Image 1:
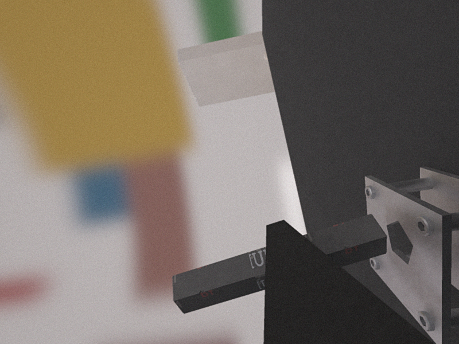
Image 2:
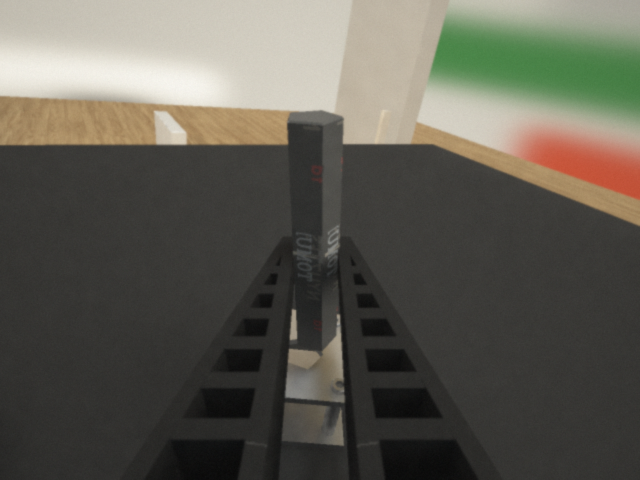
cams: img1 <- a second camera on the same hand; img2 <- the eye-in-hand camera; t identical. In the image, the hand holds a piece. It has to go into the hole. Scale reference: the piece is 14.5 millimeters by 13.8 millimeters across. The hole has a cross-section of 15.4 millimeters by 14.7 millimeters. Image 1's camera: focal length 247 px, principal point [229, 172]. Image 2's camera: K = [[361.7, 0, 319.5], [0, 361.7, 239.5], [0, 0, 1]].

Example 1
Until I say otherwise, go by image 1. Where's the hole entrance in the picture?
[398, 241]
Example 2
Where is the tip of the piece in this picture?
[376, 232]
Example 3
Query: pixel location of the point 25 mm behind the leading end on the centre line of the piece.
[309, 252]
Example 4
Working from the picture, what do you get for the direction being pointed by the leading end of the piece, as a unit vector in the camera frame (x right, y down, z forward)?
[0.94, -0.32, -0.07]
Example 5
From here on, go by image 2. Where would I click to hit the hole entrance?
[301, 351]
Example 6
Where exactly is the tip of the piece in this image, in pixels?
[315, 336]
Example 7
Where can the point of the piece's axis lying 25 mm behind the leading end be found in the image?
[314, 282]
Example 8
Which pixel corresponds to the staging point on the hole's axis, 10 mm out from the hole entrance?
[305, 331]
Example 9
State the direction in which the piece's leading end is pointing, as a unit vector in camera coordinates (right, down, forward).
[0.00, 0.85, 0.53]
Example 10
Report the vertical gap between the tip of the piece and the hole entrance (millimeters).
6.9
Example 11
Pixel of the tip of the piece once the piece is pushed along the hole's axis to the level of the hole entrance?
[312, 350]
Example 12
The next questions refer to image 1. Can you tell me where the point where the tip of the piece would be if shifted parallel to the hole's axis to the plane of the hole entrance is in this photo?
[396, 229]
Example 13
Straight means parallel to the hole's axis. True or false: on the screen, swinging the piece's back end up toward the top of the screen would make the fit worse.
False
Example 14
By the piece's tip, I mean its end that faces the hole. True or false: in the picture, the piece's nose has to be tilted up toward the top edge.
False
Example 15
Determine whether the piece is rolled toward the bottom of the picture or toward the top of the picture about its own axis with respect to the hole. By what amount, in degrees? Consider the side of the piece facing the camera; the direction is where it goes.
1° down
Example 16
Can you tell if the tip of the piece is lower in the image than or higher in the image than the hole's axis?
Higher
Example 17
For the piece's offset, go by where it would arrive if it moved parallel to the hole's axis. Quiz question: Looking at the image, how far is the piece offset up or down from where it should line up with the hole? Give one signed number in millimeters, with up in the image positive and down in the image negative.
+4.1 mm
